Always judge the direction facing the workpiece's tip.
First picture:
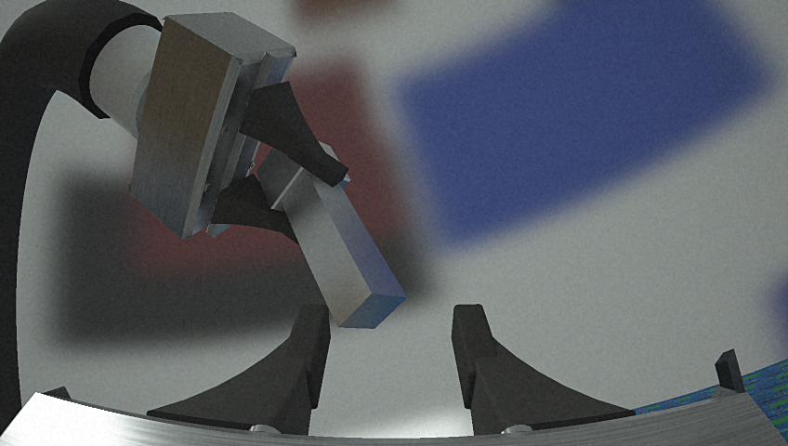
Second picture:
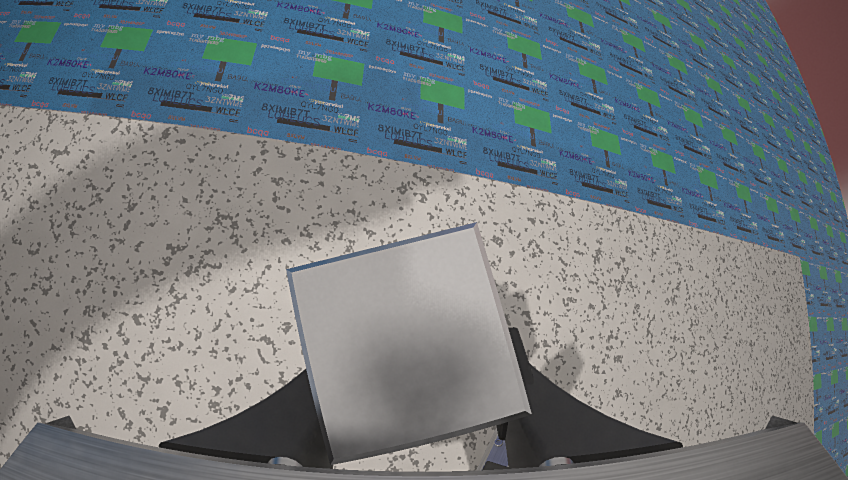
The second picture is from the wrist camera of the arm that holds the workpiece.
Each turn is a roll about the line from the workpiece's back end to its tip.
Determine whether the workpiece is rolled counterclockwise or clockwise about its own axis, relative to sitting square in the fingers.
clockwise
